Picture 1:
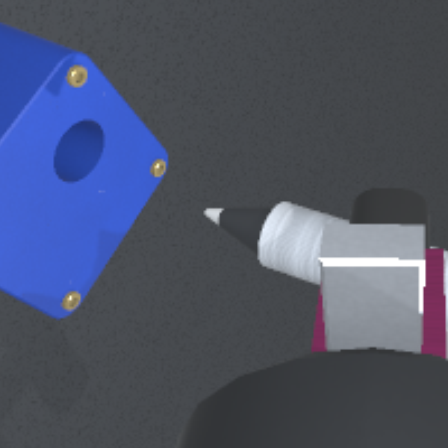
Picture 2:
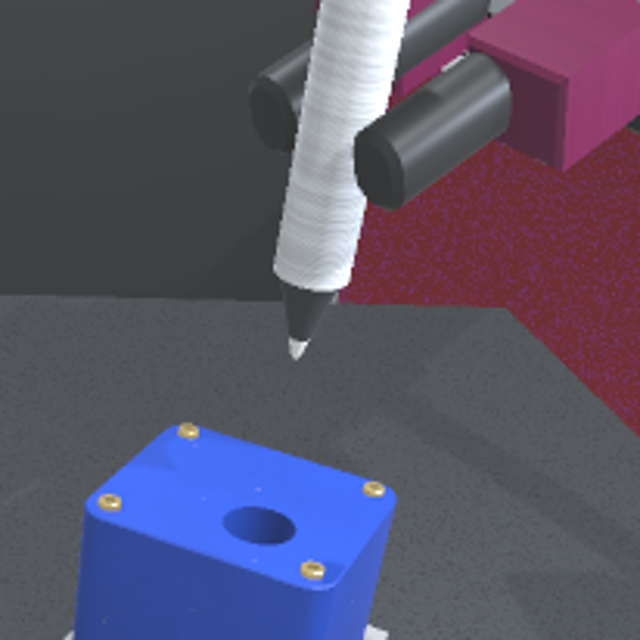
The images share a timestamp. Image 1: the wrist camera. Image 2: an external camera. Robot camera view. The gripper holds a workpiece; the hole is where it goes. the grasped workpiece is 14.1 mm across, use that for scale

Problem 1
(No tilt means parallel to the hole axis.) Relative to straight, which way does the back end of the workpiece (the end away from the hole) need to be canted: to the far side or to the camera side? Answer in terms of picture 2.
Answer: Far side

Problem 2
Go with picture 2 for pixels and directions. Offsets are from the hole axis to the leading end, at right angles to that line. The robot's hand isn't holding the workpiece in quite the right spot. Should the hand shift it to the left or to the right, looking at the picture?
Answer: It should shift it to the left.

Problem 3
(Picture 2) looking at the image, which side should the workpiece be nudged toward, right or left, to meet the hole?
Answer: left

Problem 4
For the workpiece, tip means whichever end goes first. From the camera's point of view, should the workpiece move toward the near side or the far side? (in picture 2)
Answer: Toward the near side.

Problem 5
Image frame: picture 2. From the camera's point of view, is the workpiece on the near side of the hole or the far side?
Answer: The far side.
